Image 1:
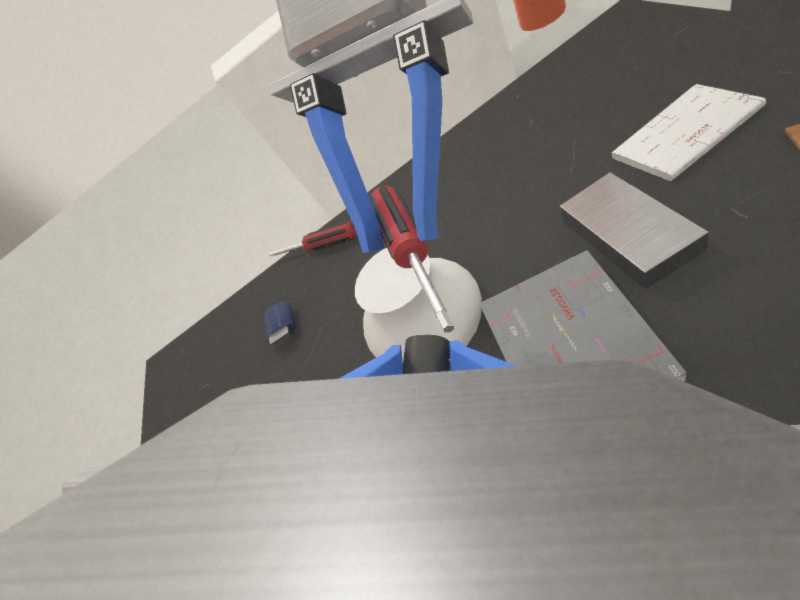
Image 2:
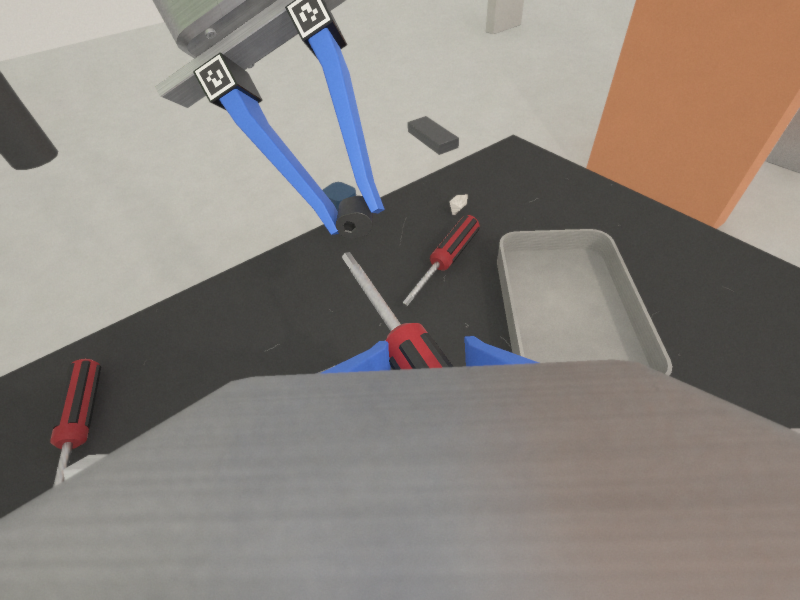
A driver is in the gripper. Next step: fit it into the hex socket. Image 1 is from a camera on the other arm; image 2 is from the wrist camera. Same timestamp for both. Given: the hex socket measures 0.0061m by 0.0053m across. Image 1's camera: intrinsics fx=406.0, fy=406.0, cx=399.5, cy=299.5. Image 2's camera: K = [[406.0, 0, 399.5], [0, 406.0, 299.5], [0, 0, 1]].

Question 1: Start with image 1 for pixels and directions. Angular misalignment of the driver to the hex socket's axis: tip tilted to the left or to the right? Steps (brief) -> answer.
Tip at x=449, y=329
50 mm back along its center line: x=415, y=263
If it were straight, that would be at x=454, y=239
The difference has a component of 37.3 px to the left
At about 1.95 px/mm, that's 37.3 / 1.95 = 19.1 mm
Its tail end leans asin(19.1 / 50) = 22° that way, so its tip points to the right
Final answer: Right
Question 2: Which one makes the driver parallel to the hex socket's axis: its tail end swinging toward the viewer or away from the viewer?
Toward
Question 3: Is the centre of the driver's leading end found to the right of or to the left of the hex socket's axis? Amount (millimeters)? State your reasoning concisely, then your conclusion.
Tip at x=449, y=329, hex socket at x=433, y=342
Gap along the axis ≈ 10.4 mm
Pushed straight in, it lands at x=448, y=351
Its miss has a component of 14.8 px to the right
Scale that way ≈ 2.4 px/mm
Offset = 14.8 / 2.4 = 6.2 mm
Final answer: 6.2 mm right
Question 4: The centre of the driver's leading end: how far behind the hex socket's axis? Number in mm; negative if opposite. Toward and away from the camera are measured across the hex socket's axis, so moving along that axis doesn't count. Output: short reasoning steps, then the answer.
Image 1: tip at x=449, y=329, hex socket at x=433, y=342
Image 2: tip at x=346, y=255, hex socket at x=349, y=227
Let g be the gap along the axis, d the offset away from image 1's camera, and s the offset to the right in image 1
s ≈ 6.1 mm
In image 1 it looks 6.1 mm out along the axis: 0.91 g - 0.41 d + 0.01 s = 6.1
In image 2 it looks 14.3 mm out along the axis: 0.58 g + 0.63 d + 0.51 s = 14.3
Solving: g = 10.3 mm, d = 8.2 mm
Final answer: +8.2
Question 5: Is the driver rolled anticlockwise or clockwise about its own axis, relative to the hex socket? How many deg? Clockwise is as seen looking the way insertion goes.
3 deg anticlockwise
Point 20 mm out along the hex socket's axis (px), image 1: x=437, y=300
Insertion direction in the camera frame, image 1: [-0.11, 0.86, -0.49]
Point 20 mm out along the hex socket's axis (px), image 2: x=346, y=251
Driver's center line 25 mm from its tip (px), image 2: x=368, y=287
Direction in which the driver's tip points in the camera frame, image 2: [-0.49, -0.66, 0.57]
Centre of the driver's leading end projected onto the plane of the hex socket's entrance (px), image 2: x=348, y=243
